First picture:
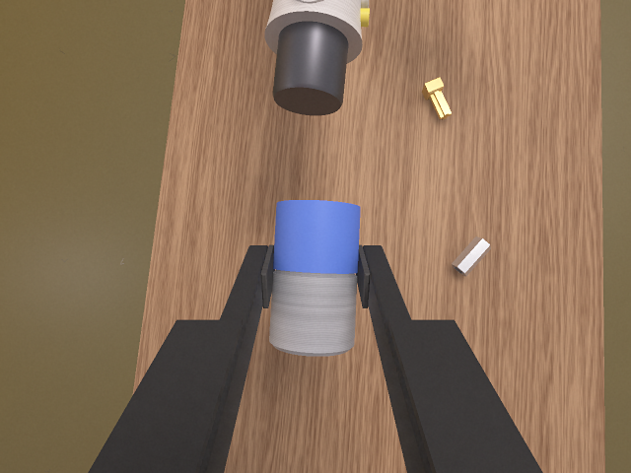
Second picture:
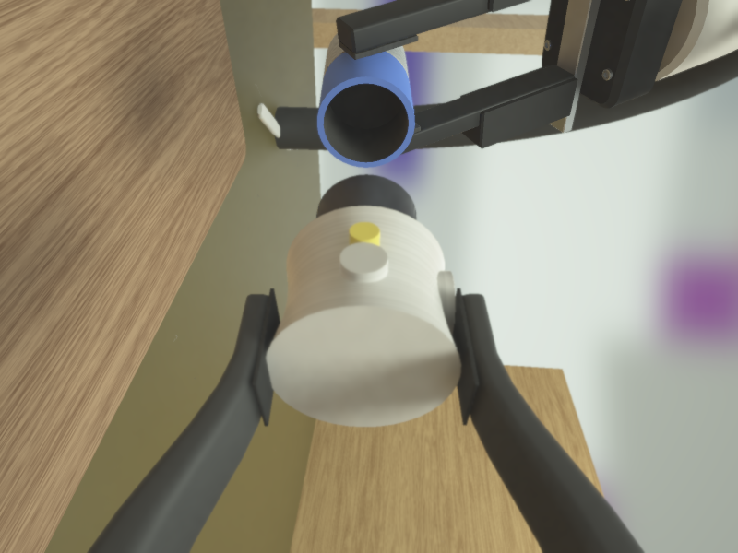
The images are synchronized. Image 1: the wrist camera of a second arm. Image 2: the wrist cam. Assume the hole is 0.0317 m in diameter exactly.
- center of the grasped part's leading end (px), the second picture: [366, 215]
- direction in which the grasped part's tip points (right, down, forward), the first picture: [-0.10, 0.99, -0.05]
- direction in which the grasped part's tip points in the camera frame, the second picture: [0.01, -0.67, 0.74]
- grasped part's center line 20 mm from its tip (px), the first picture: [311, 58]
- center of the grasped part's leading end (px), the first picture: [307, 102]
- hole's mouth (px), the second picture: [366, 125]
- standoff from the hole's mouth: 45 mm
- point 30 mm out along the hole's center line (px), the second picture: [366, 169]
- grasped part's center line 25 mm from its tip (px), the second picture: [365, 267]
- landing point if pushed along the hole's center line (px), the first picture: [302, 205]
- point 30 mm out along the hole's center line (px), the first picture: [321, 137]
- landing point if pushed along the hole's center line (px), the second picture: [366, 142]
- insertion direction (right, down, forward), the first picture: [-0.05, 1.00, -0.04]
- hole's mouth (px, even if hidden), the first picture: [318, 205]
